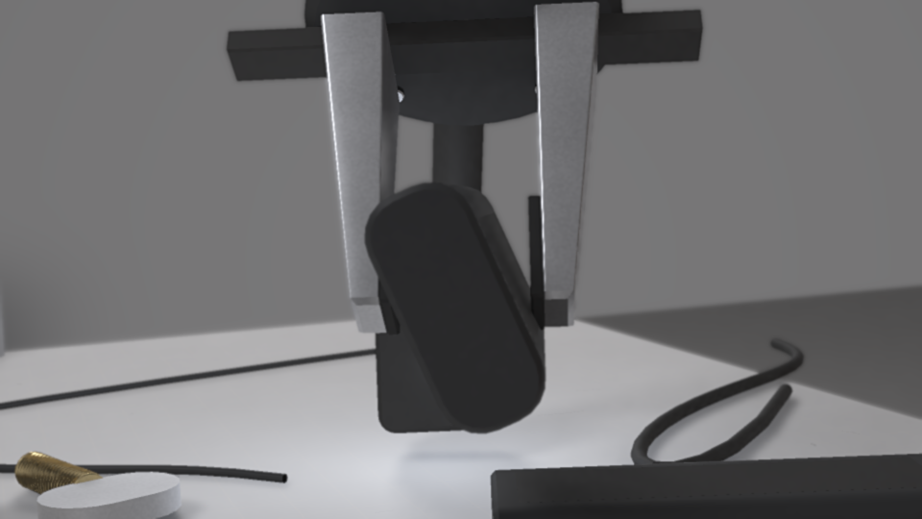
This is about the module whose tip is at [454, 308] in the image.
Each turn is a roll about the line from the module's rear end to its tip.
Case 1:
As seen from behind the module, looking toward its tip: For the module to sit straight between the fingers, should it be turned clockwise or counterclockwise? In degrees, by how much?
23° counterclockwise
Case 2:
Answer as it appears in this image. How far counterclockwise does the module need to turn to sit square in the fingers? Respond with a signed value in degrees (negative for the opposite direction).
-23
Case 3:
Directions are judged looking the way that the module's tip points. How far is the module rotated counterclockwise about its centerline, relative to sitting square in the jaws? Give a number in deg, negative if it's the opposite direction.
-23
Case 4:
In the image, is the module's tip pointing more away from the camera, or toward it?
Toward
